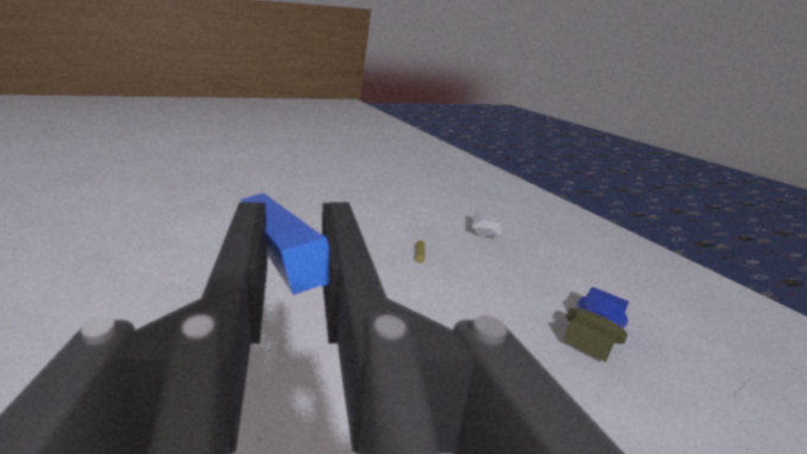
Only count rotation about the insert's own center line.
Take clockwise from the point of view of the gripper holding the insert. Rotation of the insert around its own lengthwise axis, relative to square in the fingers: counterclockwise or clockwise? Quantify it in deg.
Counterclockwise, 14°
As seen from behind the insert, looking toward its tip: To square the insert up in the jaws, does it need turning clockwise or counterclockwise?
Clockwise
